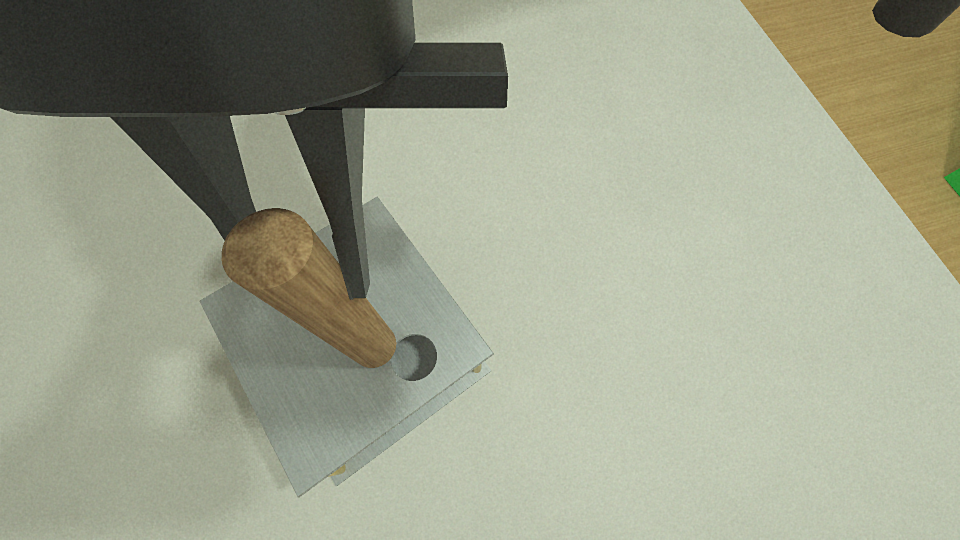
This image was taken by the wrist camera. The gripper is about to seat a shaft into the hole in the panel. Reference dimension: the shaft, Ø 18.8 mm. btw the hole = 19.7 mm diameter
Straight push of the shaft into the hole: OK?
Not yet. Move the shaft 16.6 mm to the right and 4.5 mm toward the bottom of the picture. Then push it straight in.
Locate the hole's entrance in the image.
(413, 357)
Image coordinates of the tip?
(374, 346)
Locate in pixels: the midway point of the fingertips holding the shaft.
(317, 292)
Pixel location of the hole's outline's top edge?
(415, 333)
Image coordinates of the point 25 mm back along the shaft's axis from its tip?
(359, 331)
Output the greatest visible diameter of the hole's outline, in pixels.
48
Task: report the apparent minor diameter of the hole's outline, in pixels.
45
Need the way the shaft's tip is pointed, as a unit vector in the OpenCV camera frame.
[0.00, 0.38, 0.93]
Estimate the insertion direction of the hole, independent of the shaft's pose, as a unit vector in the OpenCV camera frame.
[0.00, 0.38, 0.93]
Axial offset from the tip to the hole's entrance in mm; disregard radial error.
Can't tell exactly when looking along the axis: roughly 0 to 10 mm. A look from the side would help.
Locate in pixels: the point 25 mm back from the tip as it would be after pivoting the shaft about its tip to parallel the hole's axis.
(359, 331)
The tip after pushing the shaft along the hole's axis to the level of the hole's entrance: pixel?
(375, 346)
